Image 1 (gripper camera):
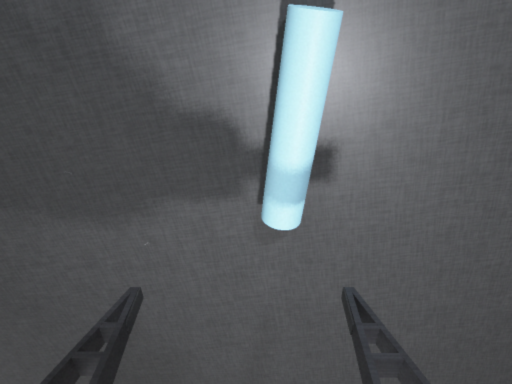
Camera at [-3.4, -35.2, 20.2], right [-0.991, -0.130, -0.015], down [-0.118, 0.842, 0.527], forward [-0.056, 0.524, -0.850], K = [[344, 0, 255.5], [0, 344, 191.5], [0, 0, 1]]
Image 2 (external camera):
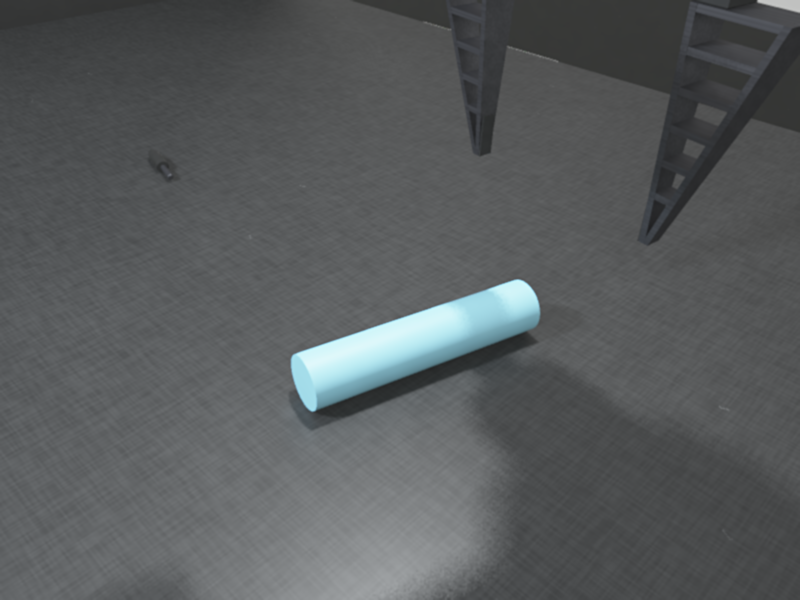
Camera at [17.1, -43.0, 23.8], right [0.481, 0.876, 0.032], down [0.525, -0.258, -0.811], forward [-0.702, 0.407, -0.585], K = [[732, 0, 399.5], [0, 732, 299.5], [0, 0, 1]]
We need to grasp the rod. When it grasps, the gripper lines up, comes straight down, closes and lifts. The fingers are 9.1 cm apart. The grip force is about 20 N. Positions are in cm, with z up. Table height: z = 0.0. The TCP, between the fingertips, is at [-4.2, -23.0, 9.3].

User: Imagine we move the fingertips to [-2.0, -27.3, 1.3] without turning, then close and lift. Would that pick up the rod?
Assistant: No

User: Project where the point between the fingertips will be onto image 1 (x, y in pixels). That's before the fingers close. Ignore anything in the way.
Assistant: [219, 131]

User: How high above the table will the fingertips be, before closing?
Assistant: 1.3 cm

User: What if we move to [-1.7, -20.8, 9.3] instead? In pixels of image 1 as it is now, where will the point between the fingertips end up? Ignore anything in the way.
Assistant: [186, 318]

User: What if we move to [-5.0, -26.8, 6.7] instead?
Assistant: [270, 194]

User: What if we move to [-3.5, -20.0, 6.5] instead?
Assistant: [225, 289]

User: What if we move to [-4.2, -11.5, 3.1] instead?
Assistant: [229, 332]
